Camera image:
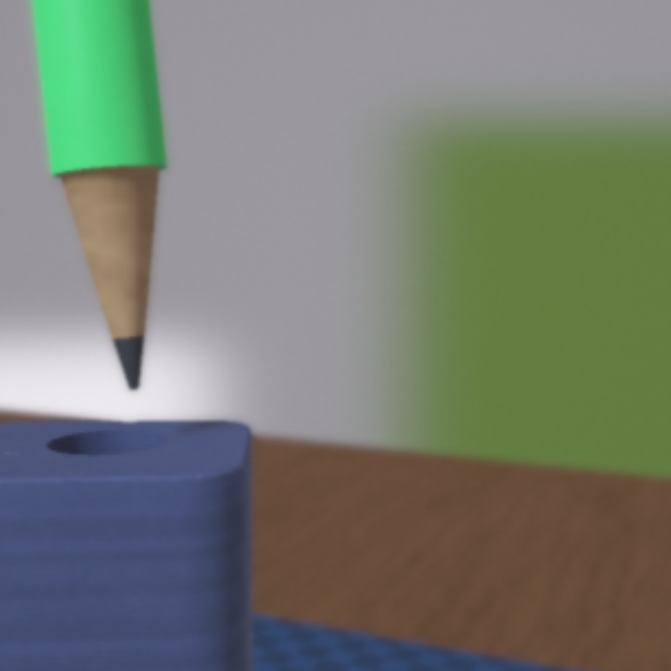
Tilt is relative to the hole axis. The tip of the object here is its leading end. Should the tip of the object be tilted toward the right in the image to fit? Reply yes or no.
no
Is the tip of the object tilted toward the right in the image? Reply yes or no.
yes
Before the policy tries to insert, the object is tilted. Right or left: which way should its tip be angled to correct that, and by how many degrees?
Left, 5.4 degrees
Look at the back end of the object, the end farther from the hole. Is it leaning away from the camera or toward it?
Away
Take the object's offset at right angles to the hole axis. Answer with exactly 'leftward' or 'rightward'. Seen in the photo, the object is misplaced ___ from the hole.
rightward
